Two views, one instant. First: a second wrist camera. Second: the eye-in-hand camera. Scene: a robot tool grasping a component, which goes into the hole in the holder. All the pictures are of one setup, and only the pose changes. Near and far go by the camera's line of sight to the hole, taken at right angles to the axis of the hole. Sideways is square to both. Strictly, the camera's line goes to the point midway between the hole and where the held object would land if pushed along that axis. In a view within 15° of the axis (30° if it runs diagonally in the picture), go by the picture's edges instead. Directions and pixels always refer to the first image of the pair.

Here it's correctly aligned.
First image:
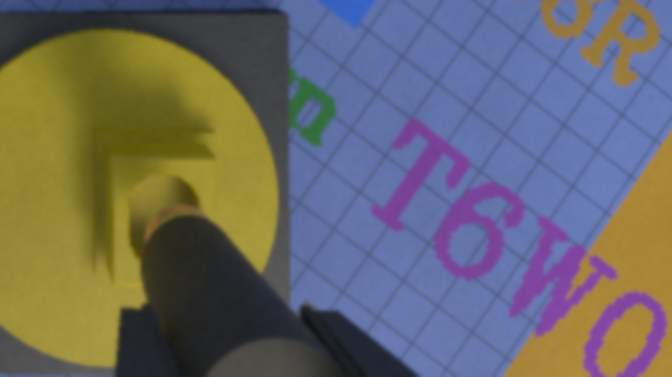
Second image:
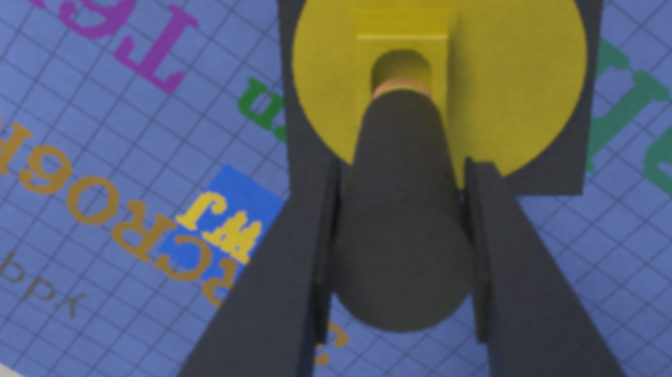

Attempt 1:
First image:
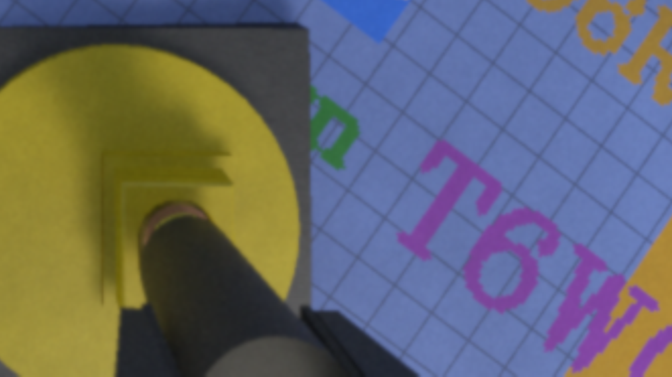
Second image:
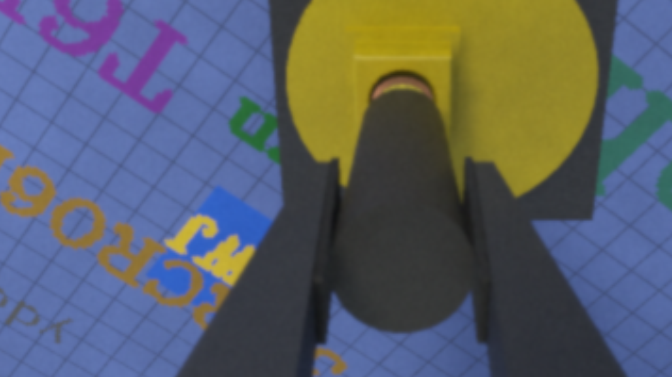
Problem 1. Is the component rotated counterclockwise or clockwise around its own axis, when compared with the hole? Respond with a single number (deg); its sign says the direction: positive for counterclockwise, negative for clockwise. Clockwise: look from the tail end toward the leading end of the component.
0.0
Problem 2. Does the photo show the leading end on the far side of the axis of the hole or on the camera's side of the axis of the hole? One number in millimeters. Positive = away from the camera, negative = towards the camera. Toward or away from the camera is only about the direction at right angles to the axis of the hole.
-0.3
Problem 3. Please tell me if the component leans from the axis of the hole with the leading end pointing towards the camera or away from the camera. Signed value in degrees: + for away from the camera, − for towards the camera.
-0.1
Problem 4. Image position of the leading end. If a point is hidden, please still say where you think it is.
(178, 251)

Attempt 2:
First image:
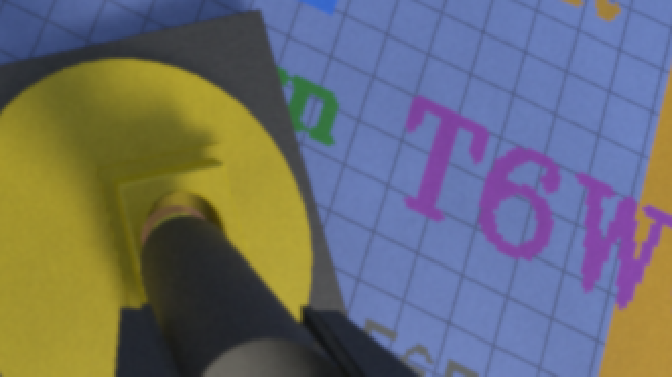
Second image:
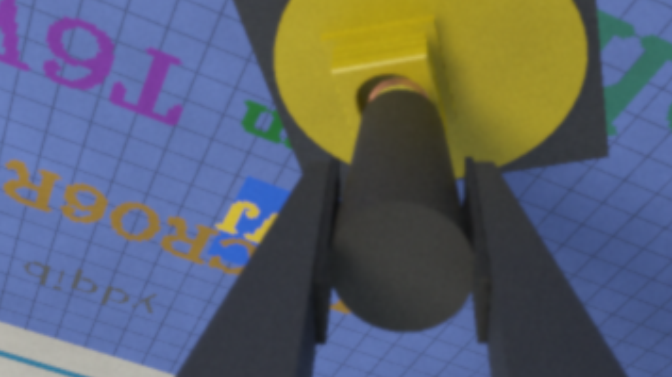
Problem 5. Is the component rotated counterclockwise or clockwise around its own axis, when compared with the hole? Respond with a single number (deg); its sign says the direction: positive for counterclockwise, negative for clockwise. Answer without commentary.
+2.7
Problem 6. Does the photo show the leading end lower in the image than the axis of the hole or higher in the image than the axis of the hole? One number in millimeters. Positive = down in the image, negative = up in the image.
+0.5
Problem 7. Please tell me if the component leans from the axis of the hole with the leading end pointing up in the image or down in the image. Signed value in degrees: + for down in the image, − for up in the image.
-12.8
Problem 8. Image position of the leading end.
(179, 250)

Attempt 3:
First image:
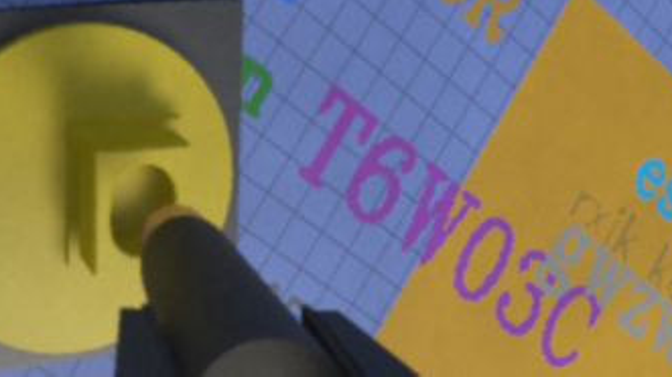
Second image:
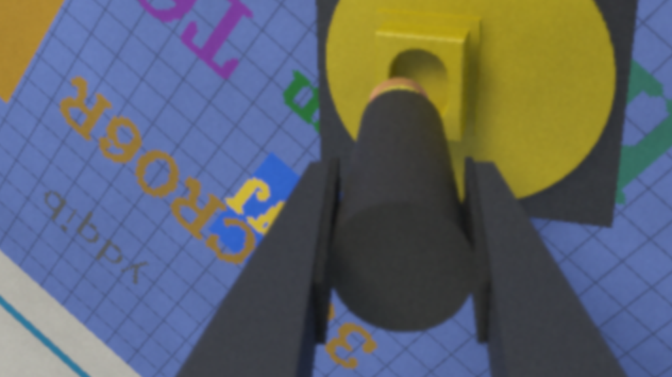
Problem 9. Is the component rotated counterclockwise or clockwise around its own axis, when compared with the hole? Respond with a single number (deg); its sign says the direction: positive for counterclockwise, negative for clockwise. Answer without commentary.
+14.2
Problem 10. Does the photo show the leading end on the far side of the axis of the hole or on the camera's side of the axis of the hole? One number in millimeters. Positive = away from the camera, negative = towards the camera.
+0.2
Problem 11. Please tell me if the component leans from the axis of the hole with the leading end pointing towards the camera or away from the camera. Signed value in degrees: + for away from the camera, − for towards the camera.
+12.3
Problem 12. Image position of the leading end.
(179, 250)

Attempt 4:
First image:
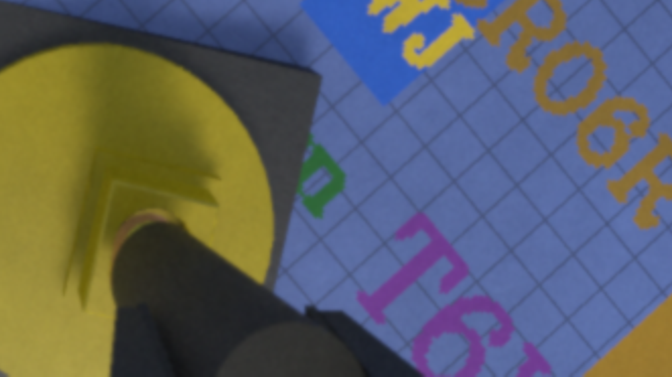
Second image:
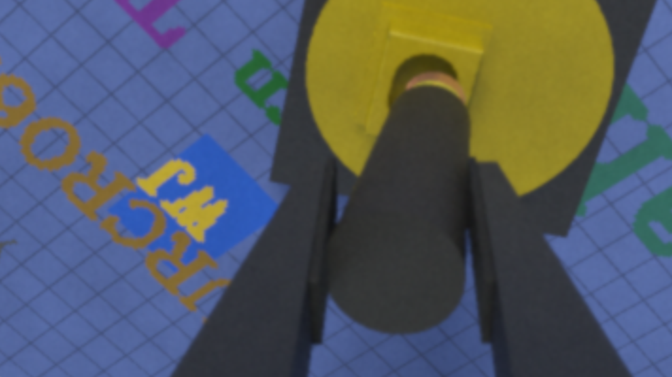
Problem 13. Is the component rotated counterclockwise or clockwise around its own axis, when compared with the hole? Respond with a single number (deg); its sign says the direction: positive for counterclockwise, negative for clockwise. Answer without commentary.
+3.5
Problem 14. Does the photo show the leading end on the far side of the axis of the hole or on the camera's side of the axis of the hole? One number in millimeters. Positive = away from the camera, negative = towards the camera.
-1.8
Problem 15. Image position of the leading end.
(143, 260)
